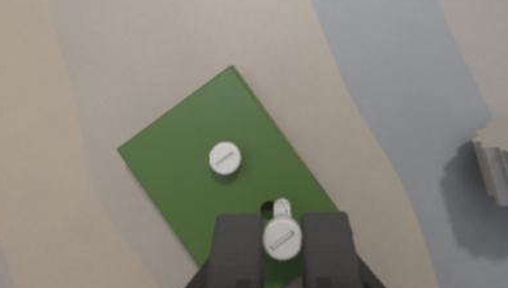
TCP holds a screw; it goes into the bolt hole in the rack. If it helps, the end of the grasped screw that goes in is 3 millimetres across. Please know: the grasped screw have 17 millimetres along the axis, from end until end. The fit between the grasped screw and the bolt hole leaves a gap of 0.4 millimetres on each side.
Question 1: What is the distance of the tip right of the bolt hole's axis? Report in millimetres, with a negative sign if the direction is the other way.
2.4
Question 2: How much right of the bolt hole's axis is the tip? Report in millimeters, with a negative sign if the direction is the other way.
2.4
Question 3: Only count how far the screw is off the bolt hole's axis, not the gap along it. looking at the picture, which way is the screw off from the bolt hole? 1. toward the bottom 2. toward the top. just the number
2
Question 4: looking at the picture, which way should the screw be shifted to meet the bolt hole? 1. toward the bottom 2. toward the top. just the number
1
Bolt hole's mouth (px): x=269, y=210
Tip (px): x=282, y=207
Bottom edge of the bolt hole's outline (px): x=269, y=220
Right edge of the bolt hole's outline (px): x=279, y=210
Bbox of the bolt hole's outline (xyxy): [259, 200, 279, 220]
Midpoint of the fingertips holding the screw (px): x=282, y=242
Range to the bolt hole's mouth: 10.3 cm
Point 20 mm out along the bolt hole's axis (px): x=267, y=247
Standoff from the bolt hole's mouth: 9.4 mm
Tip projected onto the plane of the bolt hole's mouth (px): x=281, y=193
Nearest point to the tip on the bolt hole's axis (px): x=268, y=225
